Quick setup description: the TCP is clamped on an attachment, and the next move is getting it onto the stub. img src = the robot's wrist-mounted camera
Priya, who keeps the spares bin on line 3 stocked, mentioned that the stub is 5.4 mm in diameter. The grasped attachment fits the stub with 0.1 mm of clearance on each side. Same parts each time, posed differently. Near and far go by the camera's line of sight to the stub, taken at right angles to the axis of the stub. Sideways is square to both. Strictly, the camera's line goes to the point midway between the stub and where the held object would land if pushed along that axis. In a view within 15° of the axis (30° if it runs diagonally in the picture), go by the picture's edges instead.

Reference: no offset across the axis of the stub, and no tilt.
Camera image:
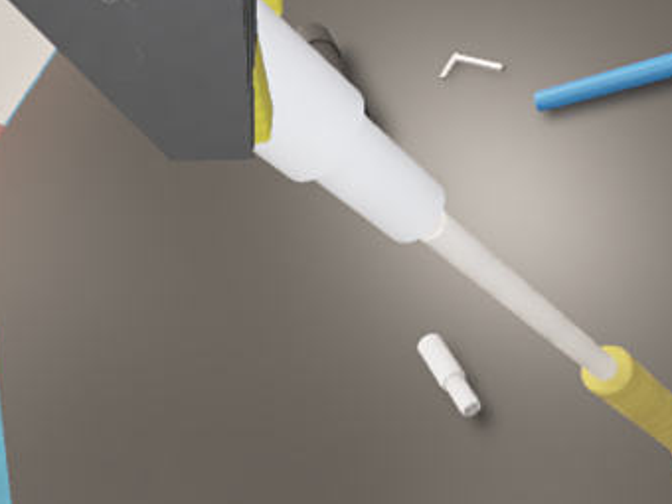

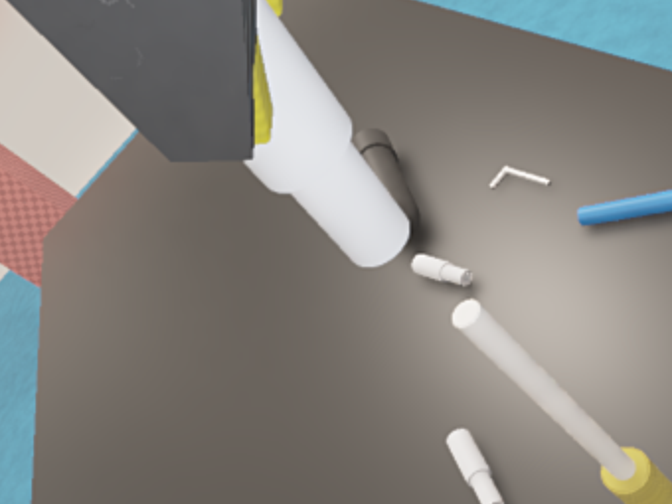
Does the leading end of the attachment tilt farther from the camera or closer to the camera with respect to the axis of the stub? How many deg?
farther, 12 degrees

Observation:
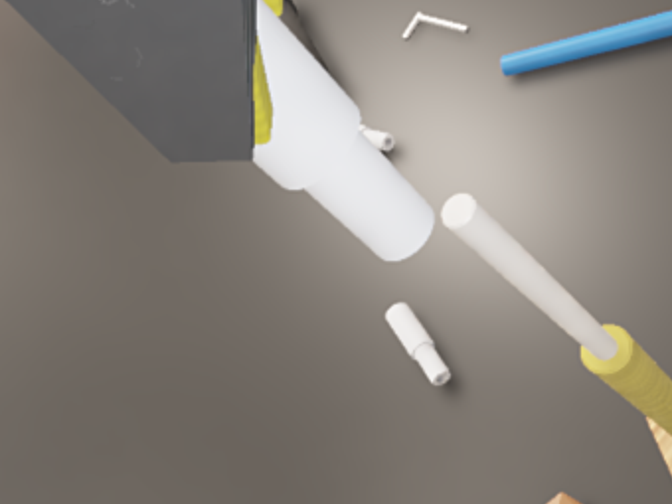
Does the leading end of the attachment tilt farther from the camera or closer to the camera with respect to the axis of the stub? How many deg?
closer, 7 degrees

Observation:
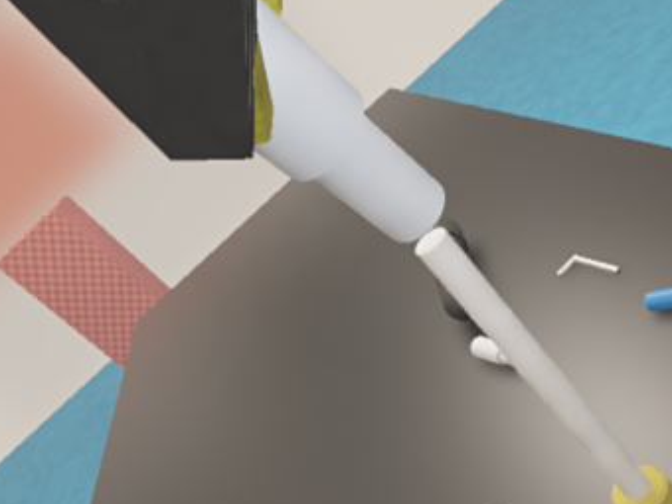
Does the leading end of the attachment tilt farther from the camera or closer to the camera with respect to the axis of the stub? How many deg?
farther, 21 degrees

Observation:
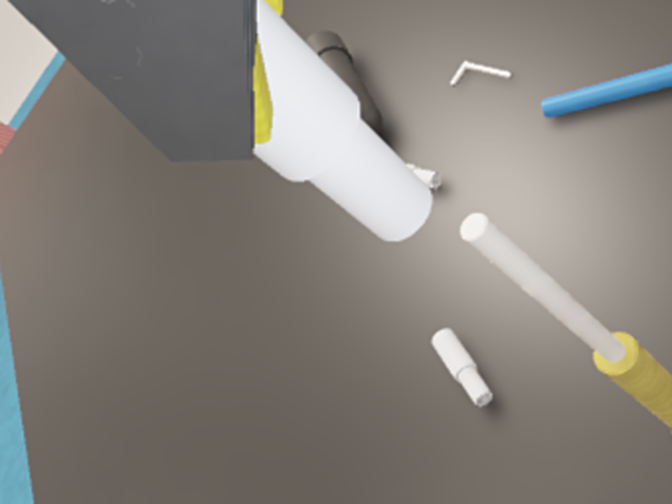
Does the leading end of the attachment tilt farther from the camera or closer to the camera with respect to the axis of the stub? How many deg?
farther, 4 degrees
